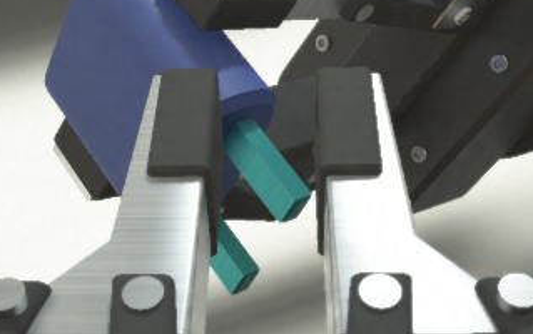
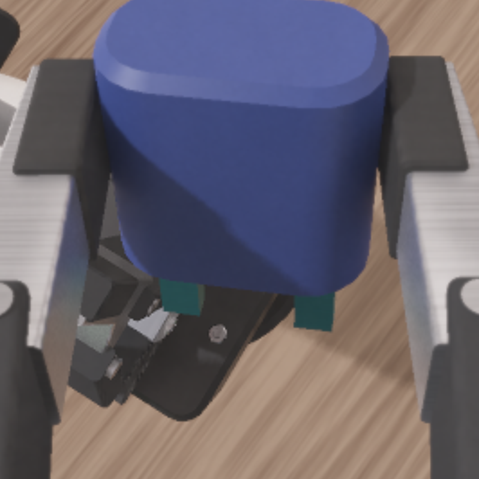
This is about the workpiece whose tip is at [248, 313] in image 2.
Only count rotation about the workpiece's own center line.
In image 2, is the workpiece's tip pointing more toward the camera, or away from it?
Away
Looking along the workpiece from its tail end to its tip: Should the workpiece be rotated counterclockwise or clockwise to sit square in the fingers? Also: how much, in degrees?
Counterclockwise, 9°
